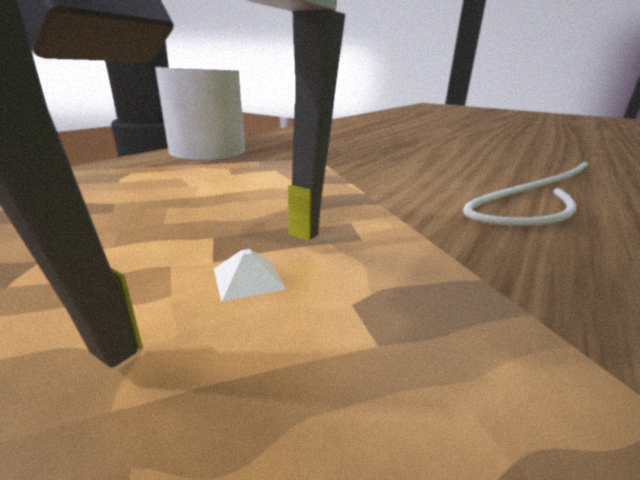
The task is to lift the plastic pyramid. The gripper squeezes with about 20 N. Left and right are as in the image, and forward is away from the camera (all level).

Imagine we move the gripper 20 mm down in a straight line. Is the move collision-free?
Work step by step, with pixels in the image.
Path of the gripper's tip: (234, 276) to (238, 314)
Height above the table: 9 mm to -11 mm
After 10 mm, a finger hits the table at (289, 249).
Answer: No.
